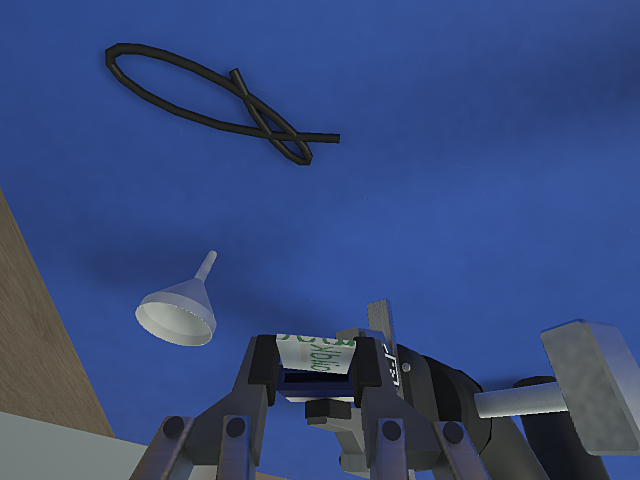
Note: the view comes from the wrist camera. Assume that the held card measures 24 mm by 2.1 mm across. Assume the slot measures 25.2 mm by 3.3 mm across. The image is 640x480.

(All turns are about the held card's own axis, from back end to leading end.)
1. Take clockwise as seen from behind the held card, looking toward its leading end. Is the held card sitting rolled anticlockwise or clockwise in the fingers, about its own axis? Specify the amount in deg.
clockwise, 4°
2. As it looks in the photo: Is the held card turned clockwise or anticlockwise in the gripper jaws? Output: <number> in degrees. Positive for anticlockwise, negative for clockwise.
-4
